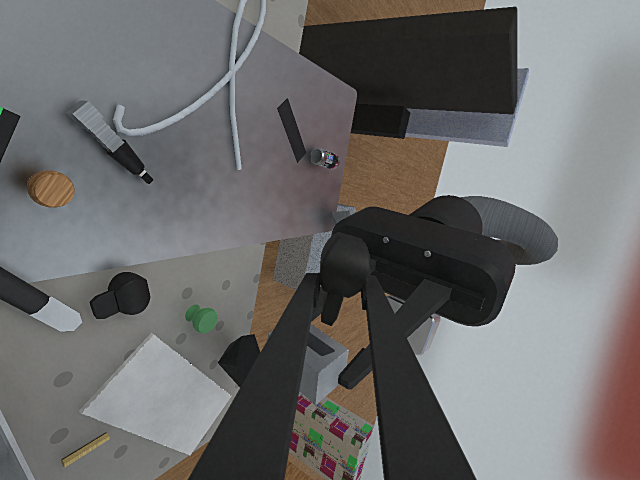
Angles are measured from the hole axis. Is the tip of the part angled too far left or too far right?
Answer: Too far left

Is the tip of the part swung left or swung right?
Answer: It's swung left.

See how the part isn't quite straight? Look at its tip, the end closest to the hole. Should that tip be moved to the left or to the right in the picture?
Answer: Right

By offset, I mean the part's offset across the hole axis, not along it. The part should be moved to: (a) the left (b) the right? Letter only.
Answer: a

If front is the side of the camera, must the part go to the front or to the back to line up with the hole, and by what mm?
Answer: To the front, 6 mm.

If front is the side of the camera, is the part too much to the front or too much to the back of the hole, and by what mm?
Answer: Too much to the back, 6 mm.

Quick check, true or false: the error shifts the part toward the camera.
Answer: False

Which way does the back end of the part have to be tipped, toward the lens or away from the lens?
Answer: Toward the lens

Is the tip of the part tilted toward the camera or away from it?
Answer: toward

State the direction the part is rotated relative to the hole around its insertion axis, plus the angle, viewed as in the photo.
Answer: clockwise, 50°
